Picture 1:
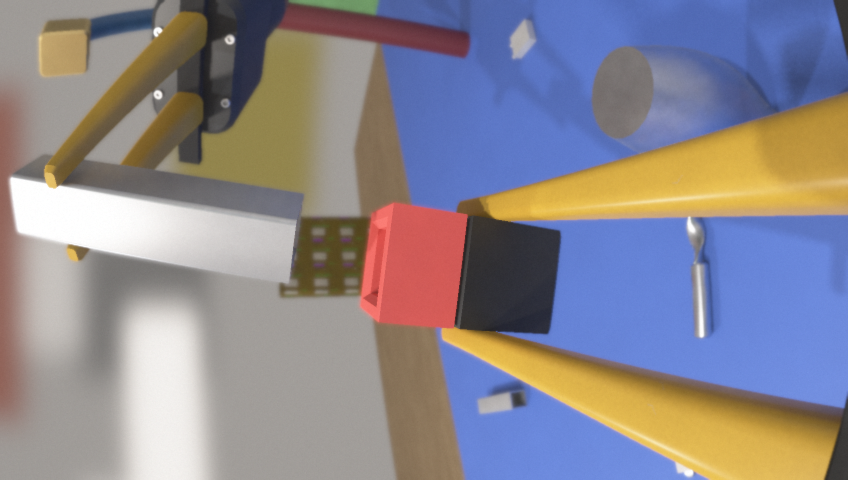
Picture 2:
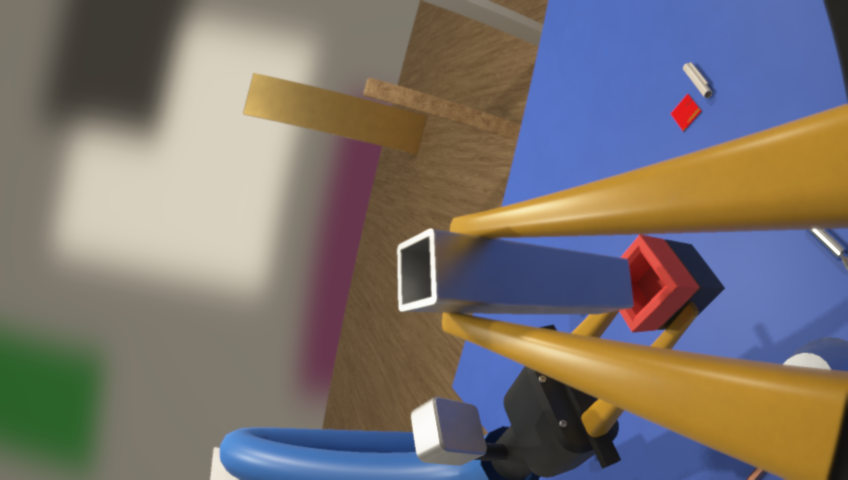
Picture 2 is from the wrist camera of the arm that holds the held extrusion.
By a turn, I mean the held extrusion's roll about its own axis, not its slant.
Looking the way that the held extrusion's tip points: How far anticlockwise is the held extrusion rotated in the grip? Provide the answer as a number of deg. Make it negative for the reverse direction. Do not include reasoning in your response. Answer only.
14
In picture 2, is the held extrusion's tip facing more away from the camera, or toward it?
away
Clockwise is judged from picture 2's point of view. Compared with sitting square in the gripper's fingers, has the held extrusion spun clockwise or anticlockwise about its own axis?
anticlockwise
